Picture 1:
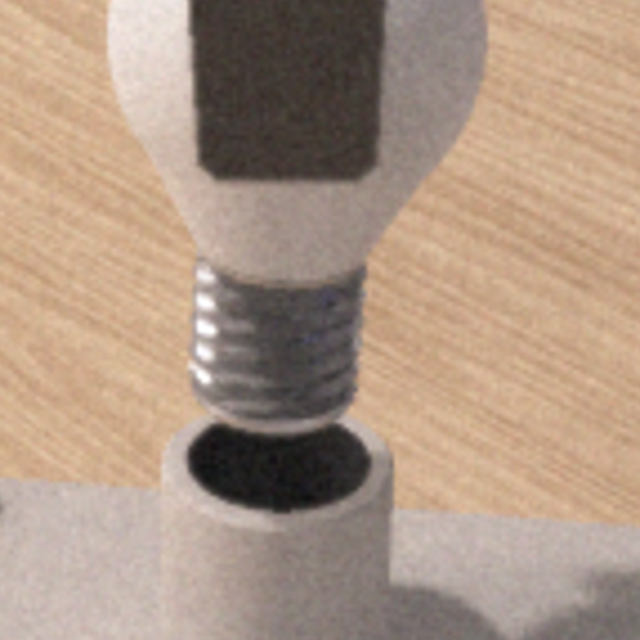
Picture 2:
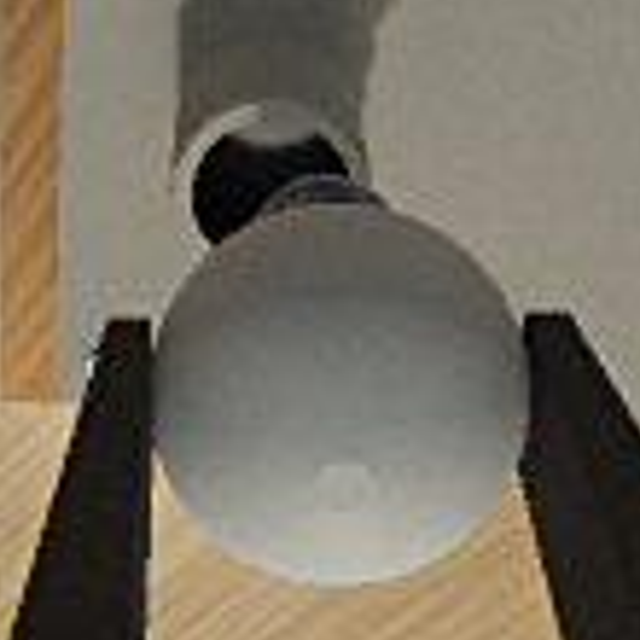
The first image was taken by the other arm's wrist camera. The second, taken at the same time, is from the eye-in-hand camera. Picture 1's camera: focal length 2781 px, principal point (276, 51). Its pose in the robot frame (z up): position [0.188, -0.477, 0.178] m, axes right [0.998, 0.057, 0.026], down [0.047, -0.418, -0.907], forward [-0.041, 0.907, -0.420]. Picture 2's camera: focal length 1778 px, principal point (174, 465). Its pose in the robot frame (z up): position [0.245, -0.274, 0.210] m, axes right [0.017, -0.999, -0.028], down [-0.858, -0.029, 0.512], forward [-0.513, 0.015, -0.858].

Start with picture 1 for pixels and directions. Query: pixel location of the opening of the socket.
(278, 459)
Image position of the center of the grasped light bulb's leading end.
(272, 392)
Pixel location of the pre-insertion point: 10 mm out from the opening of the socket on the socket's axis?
(281, 356)
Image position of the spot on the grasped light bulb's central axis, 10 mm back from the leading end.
(280, 282)
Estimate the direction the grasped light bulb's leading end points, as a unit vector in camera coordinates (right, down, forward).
[-0.06, 0.91, 0.40]
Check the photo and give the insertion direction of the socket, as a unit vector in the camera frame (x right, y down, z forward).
[-0.03, 0.91, 0.42]
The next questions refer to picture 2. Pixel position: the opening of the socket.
(271, 196)
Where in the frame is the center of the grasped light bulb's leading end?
(325, 242)
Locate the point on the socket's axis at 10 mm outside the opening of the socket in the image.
(273, 238)
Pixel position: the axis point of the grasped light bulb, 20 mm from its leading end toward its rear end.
(332, 333)
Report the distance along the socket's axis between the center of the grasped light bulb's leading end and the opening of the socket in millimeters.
9.4 mm
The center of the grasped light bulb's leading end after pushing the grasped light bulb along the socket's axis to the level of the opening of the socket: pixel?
(320, 202)
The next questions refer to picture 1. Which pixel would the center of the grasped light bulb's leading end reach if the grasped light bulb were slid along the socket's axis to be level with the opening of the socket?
(269, 491)
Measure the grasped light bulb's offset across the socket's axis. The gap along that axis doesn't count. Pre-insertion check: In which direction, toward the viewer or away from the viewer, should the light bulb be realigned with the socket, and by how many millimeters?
Away from the viewer, 4.7 mm
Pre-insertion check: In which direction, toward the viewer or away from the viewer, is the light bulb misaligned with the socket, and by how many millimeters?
Toward the viewer, 4.7 mm
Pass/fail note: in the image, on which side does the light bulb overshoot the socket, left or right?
Left
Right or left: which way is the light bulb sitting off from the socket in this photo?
left
